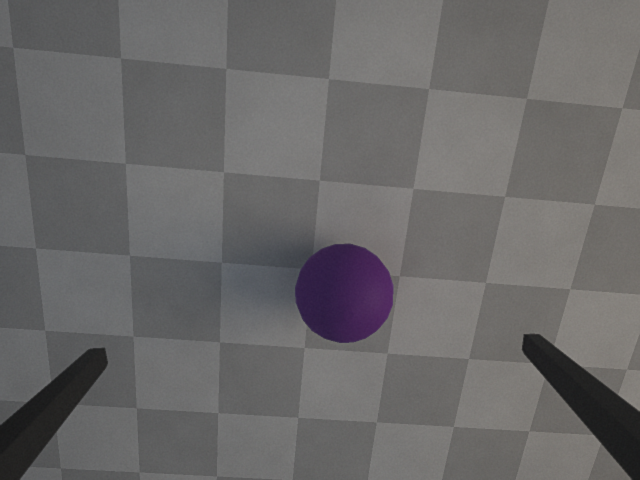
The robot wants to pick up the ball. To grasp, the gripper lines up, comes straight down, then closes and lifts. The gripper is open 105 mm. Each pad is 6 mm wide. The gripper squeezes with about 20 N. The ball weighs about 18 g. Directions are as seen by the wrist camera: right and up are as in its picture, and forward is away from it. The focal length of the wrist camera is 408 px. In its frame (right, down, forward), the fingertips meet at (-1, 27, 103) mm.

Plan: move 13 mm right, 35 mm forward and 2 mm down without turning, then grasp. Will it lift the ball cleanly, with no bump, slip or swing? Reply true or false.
false

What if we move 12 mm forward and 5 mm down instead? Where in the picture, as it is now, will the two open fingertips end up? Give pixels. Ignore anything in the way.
(129, 362) and (501, 350)

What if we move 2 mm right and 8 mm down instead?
(113, 385) and (529, 371)
